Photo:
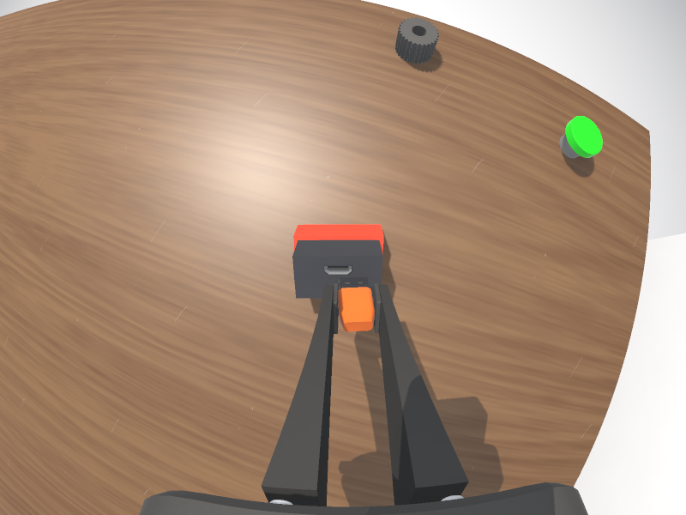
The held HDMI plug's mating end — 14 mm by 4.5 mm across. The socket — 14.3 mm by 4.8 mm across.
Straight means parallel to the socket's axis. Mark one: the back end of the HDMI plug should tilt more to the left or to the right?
left

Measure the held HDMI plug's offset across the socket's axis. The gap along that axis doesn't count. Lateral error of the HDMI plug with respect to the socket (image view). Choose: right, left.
Right

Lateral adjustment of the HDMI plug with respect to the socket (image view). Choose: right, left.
Left

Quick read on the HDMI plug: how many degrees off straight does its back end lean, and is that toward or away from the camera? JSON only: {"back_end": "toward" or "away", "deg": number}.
{"back_end": "away", "deg": 13}

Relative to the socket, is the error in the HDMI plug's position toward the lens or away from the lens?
Away from the lens
